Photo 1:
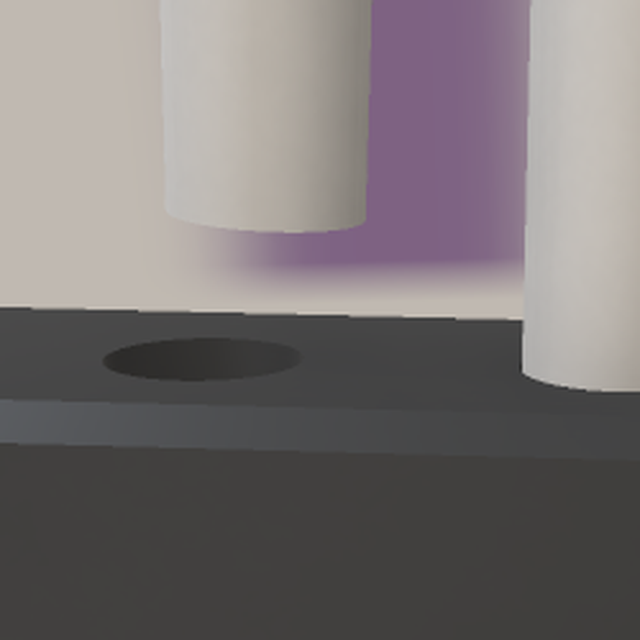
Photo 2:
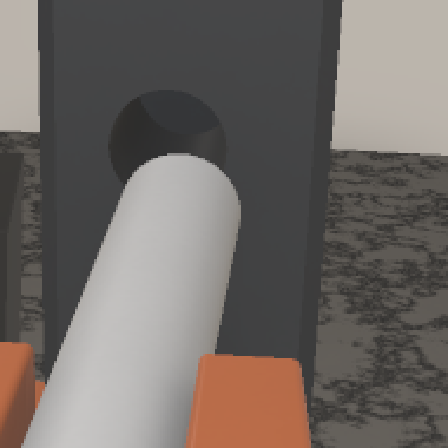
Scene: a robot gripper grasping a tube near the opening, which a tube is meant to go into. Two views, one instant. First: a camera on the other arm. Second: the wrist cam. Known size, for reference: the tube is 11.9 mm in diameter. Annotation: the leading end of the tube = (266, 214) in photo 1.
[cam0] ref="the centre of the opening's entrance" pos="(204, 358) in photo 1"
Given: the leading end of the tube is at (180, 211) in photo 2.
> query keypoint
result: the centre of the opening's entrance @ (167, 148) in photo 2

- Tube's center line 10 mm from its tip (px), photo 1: (266, 32)
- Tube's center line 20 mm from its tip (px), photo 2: (155, 296)
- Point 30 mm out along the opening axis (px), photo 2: (136, 248)
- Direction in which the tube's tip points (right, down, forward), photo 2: [0.10, -0.50, 0.86]
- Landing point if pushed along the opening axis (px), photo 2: (186, 186)
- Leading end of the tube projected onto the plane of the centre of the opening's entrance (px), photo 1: (272, 352)
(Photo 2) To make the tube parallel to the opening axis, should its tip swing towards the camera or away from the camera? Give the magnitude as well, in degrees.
Away, 3.2 degrees
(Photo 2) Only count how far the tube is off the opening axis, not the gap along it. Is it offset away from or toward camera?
Away
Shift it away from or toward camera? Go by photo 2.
Toward
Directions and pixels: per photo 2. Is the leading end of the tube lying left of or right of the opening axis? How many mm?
Right, 3 mm
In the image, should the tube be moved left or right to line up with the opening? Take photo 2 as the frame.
Left
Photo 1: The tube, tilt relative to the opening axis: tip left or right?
Left
